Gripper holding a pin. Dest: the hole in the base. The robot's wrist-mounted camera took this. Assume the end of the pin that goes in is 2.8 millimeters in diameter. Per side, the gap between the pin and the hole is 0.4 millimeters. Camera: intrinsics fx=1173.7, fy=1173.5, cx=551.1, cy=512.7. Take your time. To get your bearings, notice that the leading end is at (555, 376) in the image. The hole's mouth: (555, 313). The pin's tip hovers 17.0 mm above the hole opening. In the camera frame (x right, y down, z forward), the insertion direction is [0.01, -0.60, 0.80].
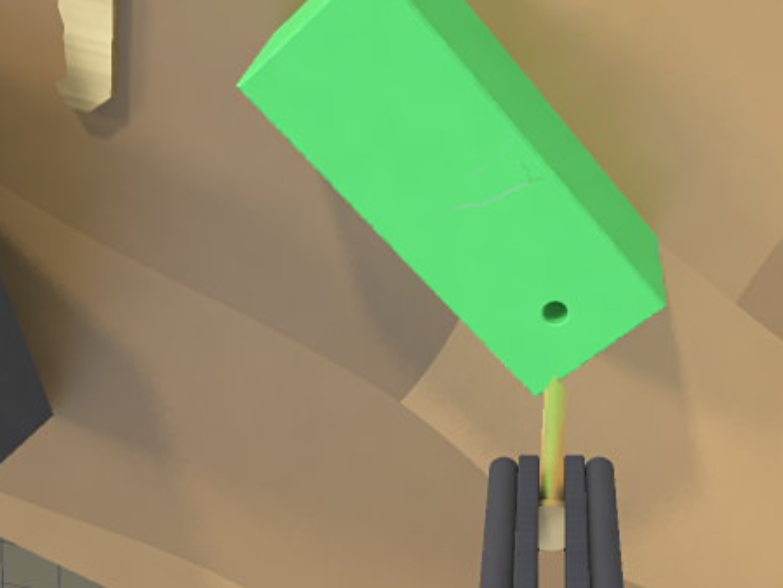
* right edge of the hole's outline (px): (568, 313)
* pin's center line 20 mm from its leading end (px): (552, 465)
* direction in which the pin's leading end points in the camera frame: [0.02, -0.60, 0.80]
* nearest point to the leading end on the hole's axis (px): (554, 375)
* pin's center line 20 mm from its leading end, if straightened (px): (554, 465)
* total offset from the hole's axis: 0.3 mm
